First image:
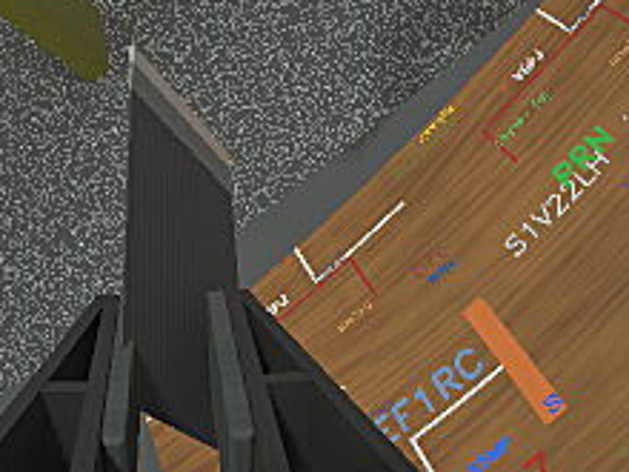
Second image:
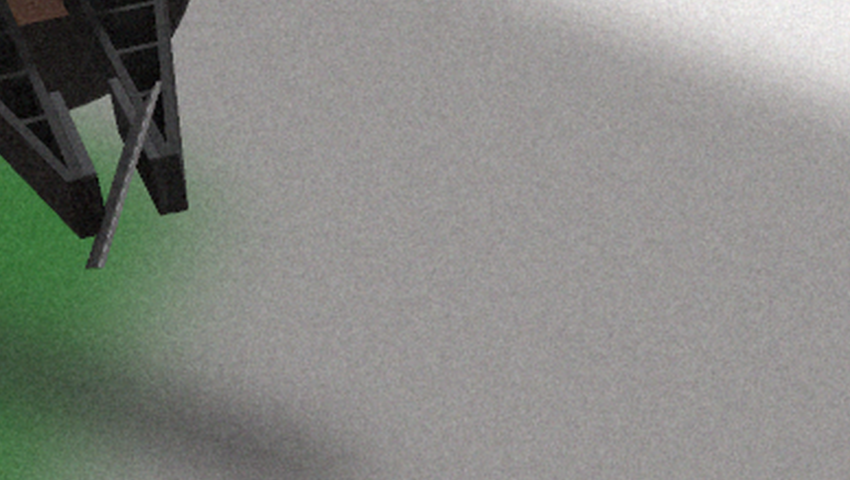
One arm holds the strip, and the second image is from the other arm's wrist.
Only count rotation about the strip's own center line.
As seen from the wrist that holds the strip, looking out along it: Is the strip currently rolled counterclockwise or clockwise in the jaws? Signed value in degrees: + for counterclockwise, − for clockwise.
32
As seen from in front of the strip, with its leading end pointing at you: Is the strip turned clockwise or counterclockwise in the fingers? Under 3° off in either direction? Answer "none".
clockwise
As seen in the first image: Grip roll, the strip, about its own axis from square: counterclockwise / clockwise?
counterclockwise
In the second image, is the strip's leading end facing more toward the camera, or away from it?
toward
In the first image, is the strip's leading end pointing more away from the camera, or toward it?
away
